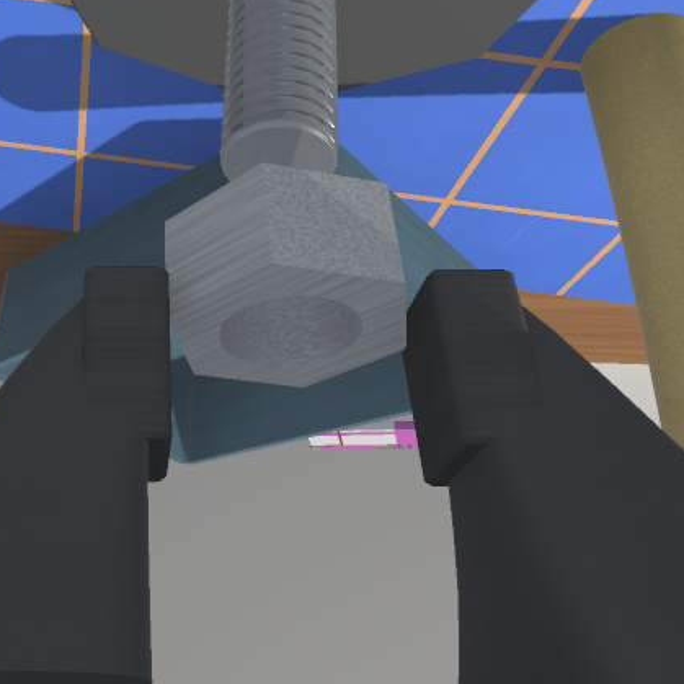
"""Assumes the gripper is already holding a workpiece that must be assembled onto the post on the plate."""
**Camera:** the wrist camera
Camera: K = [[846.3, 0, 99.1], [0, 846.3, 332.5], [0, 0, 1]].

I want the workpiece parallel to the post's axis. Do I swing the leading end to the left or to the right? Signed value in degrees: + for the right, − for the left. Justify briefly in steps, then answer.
Leading end at (279, 237)
10 mm back along its center line: (286, 306)
If it were straight, that would be at (278, 307)
The difference has a component of 8.2 px to the right
At about 8.68 px/mm, that's 8.2 / 8.68 = 0.9 mm
Its rear end leans asin(0.9 / 10) = 5° that way, so its leading end points to the left
Answer: 5
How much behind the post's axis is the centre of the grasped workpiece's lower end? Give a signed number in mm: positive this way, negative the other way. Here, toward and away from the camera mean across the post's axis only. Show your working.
Leading end at (279, 237), post at (278, 164)
Gap along the axis ≈ 14.0 mm
Pushed straight on, it lands at (281, 150)
Its miss has a component of 14.1 px toward the viewer
Scale that way ≈ 5.0 px/mm
Offset = 14.1 / 5.0 = 2.8 mm
Answer: -2.8
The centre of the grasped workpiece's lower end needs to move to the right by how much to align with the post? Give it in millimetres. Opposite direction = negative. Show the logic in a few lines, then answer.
Leading end at (279, 237), post at (278, 164)
Gap along the axis ≈ 14.0 mm
Pushed straight on, it lands at (281, 150)
Its miss has a component of 3.0 px to the right
Scale that way ≈ 7.7 px/mm
Offset = 3.0 / 7.7 = 0.4 mm
Answer: -0.4
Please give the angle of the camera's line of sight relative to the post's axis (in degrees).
50 deg
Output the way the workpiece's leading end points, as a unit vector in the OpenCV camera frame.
[0.02, -0.87, 0.49]
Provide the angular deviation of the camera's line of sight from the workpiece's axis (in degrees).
54 deg
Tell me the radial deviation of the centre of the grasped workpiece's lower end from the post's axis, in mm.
2.8 mm
